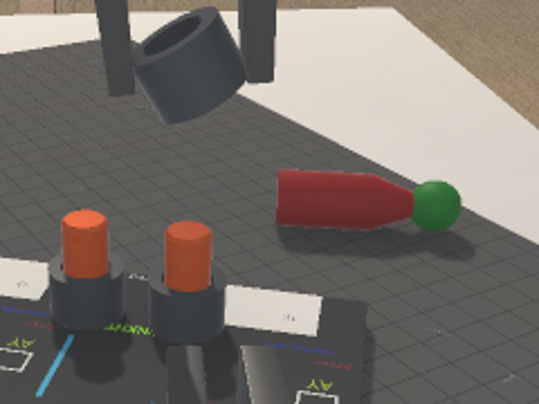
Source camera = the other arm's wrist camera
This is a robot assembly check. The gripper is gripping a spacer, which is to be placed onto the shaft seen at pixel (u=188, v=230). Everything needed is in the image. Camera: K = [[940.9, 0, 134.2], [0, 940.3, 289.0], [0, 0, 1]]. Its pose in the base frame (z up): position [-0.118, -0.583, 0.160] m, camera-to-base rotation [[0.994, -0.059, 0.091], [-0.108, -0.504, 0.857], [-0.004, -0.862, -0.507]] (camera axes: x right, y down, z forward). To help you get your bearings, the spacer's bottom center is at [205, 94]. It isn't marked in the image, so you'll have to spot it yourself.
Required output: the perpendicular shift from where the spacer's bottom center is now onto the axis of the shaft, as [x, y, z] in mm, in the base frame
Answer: [2.4, 31.3, 0.0]
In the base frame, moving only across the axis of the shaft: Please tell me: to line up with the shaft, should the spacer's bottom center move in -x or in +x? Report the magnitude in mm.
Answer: 2 mm +x
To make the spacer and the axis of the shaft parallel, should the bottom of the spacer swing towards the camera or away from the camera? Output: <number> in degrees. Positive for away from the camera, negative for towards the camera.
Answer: -3
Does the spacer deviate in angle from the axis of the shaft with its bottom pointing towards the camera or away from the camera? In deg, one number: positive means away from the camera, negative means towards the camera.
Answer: 3
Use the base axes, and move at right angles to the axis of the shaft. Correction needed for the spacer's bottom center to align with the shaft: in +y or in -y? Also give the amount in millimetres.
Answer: 31 mm +y
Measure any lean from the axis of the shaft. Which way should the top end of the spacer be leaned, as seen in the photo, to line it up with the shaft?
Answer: Right
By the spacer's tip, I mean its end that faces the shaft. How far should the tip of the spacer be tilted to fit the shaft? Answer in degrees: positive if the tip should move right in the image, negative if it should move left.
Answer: -30°
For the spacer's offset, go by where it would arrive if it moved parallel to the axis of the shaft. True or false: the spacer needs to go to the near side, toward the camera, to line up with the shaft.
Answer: False
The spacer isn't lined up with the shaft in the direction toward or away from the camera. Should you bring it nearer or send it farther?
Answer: Farther
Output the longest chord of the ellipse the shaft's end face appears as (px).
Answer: 41
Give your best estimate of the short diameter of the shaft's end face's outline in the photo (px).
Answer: 18
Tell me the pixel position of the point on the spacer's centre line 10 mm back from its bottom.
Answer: [184, 57]
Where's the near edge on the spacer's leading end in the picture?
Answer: [206, 114]
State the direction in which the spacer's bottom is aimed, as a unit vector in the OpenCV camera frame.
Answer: [0.51, 0.74, 0.45]
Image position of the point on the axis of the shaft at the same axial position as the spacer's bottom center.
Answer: [193, 54]
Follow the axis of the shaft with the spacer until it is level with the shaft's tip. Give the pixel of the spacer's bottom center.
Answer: [198, 285]
